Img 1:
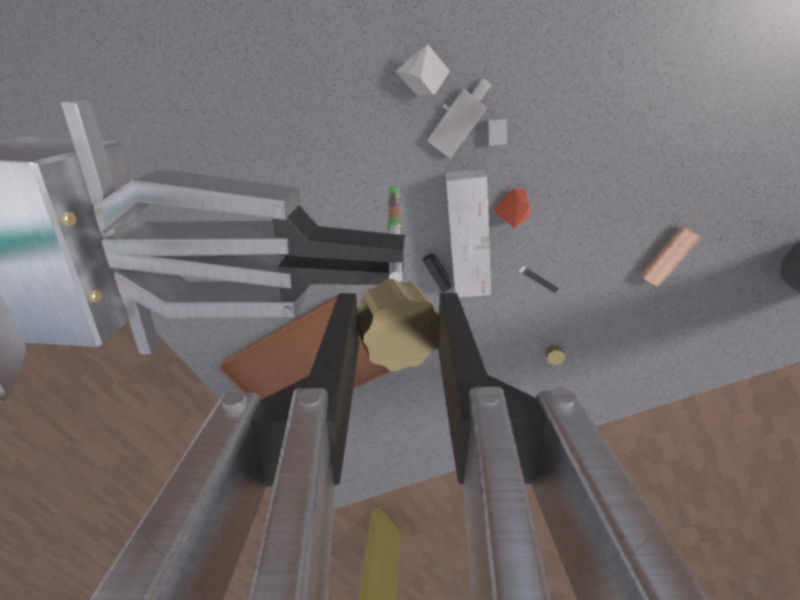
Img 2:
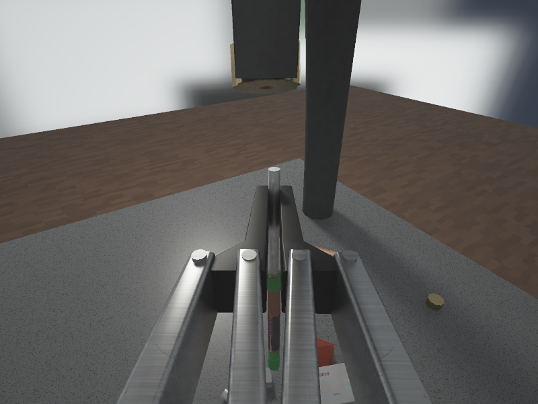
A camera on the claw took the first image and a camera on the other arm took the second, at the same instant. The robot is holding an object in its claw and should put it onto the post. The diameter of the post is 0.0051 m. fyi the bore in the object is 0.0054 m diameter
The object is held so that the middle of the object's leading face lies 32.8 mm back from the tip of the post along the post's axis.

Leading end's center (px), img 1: [391, 313]
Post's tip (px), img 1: [395, 277]
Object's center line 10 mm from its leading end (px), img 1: [400, 328]
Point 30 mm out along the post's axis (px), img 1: [396, 316]
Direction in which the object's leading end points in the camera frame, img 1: [-0.31, -0.44, 0.85]
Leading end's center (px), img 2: [266, 87]
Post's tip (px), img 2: [274, 169]
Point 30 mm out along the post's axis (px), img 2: [274, 95]
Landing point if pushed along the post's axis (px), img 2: [267, 170]
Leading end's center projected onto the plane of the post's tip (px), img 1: [390, 271]
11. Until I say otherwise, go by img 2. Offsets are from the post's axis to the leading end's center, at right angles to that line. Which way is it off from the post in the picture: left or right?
Left
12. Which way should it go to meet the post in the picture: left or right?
Right
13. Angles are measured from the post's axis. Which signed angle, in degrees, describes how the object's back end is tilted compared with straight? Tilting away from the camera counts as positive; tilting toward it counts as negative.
+17°
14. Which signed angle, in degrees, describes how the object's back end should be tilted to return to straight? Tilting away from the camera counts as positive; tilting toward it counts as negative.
-17°
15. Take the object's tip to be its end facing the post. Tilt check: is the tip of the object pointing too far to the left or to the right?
right
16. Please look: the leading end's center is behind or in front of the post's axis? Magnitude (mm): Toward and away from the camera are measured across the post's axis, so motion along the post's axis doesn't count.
2.0 mm in front
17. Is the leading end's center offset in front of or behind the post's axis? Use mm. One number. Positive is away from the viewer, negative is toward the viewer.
-2.0
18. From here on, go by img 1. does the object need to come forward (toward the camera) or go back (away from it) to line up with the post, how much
back, 2.9 mm
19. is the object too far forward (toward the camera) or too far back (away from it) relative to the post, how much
too far forward, 2.9 mm
